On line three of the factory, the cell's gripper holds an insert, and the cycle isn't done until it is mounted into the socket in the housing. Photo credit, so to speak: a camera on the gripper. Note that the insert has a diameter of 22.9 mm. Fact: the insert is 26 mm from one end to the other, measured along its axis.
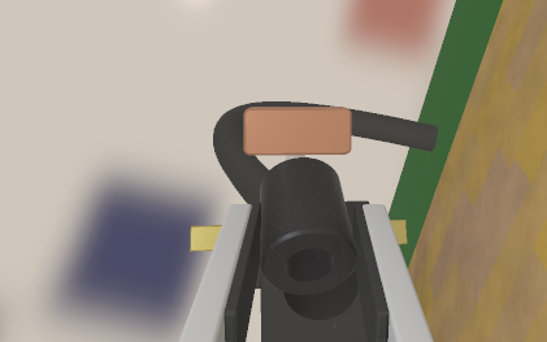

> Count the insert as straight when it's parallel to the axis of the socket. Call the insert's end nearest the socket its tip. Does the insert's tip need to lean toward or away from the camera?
It needs to lean away from the camera.
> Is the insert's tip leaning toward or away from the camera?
It's leaning toward the camera.
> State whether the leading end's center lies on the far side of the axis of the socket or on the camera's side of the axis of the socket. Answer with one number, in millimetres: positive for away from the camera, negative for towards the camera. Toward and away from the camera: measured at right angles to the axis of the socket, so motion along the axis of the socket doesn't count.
-34.8
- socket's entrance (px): x=321, y=287
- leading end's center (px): x=300, y=189
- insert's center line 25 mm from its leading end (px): x=309, y=262
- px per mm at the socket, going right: 3.2
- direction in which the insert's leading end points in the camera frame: [-0.10, -0.50, 0.86]
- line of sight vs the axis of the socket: 36°
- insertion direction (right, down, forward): [-0.07, -0.21, 0.98]
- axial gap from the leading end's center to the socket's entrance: 3.7 mm
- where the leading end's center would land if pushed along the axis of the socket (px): x=299, y=183
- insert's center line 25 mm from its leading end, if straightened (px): x=306, y=235
